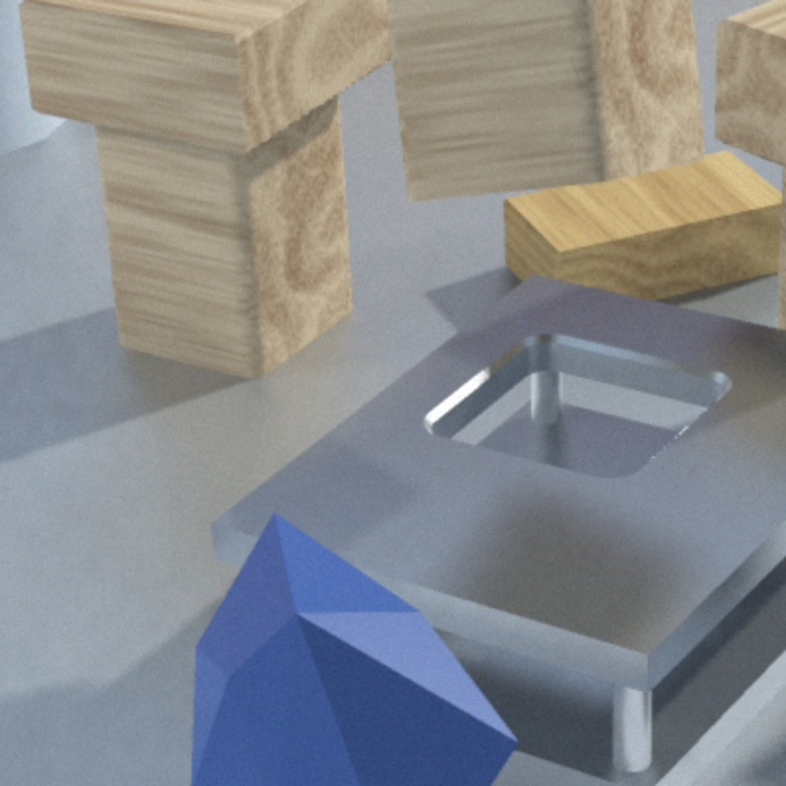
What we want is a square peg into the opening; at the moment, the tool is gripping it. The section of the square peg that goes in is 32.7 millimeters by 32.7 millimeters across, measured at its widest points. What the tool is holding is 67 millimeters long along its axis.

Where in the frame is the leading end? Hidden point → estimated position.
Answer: x=557, y=180

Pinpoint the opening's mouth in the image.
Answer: x=577, y=402

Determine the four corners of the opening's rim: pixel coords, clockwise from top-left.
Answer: x=419, y=426, x=537, y=332, x=734, y=378, x=621, y=479

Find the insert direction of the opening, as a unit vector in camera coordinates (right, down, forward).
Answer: [0.11, 0.82, 0.56]

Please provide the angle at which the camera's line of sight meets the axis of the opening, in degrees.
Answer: 61

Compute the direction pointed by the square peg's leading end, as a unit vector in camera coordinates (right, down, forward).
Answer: [0.14, 0.97, 0.21]

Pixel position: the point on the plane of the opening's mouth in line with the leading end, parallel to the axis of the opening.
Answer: x=560, y=402

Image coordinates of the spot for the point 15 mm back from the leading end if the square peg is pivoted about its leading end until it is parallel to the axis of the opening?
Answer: x=555, y=80

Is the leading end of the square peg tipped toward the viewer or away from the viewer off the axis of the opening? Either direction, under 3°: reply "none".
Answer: Toward

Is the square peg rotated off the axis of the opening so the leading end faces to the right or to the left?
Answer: Right

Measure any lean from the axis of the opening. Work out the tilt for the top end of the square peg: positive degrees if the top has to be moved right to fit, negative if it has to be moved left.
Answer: +5°

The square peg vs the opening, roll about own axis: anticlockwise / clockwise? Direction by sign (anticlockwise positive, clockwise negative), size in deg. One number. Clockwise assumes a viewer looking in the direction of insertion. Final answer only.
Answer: 2

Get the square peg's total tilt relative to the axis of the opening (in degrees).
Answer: 22
